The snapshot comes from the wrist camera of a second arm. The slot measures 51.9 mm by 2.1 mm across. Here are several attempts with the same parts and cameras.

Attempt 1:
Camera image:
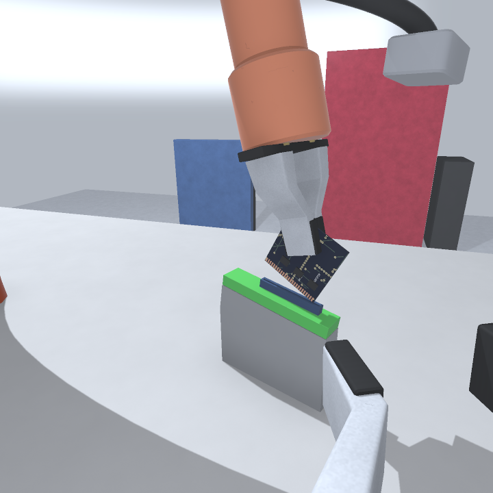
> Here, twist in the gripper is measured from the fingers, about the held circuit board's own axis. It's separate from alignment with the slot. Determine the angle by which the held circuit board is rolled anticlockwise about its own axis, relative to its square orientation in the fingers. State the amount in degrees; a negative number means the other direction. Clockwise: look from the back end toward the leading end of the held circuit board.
0

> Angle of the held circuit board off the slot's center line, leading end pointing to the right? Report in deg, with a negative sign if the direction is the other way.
-17

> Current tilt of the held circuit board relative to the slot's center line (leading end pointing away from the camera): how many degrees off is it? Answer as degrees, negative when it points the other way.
+8

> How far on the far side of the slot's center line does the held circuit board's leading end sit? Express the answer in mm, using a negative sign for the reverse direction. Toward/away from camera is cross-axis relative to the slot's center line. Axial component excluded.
+1.4

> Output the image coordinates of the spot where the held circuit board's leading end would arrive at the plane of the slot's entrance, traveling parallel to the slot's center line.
(286, 289)

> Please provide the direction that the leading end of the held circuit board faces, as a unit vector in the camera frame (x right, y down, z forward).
[-0.36, 0.74, 0.57]

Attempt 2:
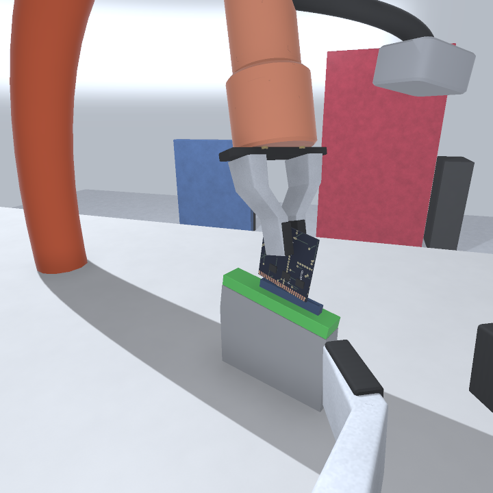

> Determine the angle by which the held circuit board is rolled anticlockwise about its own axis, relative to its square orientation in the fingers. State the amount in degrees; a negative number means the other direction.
+11

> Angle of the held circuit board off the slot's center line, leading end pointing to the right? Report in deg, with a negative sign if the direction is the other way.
0

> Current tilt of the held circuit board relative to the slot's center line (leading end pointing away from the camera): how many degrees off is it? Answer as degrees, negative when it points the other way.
0

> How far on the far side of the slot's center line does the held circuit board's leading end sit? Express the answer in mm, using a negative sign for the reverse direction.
+3.5

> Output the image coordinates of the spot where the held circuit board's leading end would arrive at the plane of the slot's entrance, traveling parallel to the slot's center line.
(281, 287)

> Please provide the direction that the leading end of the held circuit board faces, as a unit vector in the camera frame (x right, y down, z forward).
[-0.10, 0.90, 0.42]

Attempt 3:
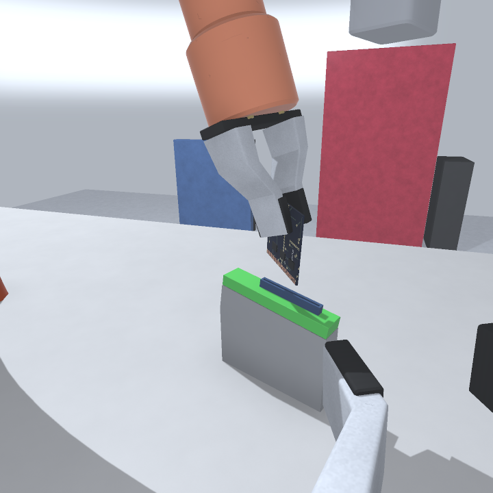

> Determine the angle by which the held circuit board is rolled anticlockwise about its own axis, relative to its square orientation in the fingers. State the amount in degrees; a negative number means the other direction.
-31

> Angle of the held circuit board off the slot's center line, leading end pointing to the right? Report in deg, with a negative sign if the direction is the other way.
+5

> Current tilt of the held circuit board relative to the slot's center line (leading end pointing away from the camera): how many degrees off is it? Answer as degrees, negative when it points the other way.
+3

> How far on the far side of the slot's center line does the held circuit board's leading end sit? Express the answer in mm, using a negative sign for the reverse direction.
-7.5

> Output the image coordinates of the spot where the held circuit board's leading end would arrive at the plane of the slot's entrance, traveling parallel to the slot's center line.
(276, 294)

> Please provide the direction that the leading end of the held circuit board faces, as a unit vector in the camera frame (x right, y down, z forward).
[-0.02, 0.89, 0.46]

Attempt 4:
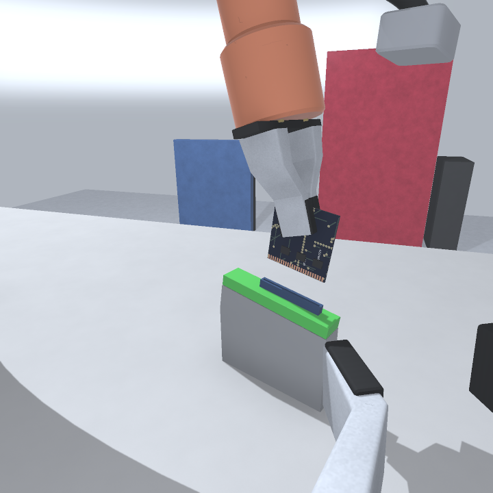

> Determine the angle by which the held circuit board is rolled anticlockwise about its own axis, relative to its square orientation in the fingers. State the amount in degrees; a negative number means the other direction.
-3

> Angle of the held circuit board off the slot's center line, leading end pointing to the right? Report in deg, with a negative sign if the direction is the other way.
0

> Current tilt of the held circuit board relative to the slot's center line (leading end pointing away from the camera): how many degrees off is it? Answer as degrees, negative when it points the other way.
0

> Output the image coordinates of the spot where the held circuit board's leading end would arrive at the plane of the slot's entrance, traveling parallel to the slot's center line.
(290, 291)

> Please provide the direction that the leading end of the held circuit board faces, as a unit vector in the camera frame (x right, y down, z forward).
[-0.10, 0.90, 0.43]

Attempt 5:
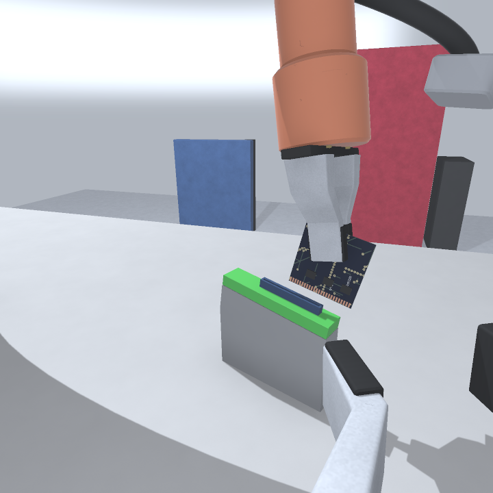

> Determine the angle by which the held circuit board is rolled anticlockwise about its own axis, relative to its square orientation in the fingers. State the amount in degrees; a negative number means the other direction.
+6

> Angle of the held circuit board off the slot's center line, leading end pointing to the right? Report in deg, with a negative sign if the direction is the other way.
-6

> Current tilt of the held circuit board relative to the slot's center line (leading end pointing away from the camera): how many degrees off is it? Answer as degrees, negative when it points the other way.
-3

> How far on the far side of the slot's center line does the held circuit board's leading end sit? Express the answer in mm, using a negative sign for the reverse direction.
-4.0

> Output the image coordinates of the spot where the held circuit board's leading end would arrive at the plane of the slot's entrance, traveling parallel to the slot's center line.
(317, 300)

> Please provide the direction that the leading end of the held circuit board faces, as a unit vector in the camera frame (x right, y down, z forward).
[-0.22, 0.90, 0.39]

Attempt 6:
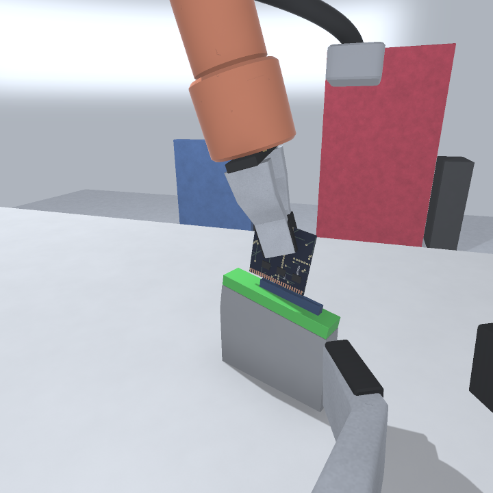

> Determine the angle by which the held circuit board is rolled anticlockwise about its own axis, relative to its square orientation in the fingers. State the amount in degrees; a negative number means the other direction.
-22

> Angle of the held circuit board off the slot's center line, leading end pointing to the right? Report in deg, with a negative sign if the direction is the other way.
-1

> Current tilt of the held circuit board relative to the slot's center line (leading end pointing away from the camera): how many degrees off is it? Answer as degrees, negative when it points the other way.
+2

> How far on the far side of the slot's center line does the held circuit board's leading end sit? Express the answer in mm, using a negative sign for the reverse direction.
+7.8

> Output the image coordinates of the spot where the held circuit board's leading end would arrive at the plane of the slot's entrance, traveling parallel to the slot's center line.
(275, 283)

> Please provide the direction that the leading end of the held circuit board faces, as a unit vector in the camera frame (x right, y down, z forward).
[-0.11, 0.88, 0.45]

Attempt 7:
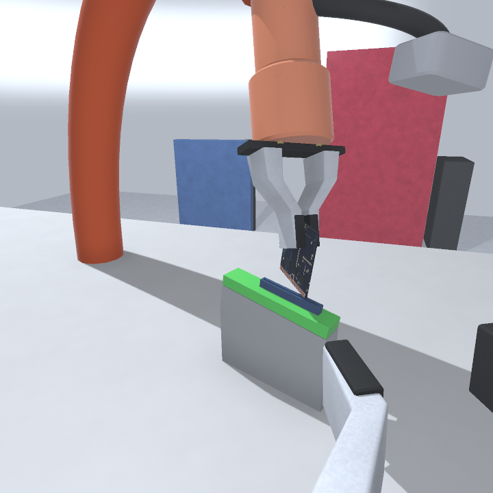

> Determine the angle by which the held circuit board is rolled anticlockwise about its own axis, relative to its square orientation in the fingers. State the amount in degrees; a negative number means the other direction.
-8

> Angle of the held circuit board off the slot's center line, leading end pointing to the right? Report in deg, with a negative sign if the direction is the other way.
+1

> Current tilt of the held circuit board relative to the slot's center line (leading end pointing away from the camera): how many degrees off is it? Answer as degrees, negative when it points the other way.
-3

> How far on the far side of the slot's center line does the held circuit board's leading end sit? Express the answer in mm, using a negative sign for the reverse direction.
+8.0

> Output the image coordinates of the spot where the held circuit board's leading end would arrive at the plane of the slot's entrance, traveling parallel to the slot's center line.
(291, 286)

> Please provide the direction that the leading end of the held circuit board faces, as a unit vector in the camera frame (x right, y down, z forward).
[-0.11, 0.92, 0.38]

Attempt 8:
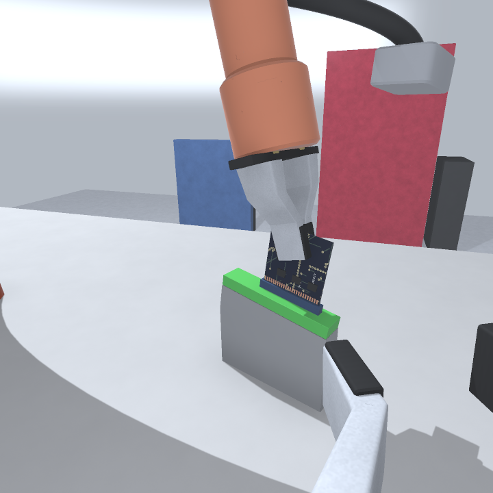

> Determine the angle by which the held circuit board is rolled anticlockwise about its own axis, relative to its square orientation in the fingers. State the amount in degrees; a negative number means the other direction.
0

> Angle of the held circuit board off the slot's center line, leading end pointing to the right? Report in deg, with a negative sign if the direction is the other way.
0

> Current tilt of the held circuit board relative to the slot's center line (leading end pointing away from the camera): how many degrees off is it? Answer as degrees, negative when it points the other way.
0

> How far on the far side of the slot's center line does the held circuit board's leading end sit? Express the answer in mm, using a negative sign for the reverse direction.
0.0

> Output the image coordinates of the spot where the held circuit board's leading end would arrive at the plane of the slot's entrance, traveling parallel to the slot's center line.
(290, 291)

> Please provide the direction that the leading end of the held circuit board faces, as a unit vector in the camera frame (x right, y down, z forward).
[-0.10, 0.90, 0.42]
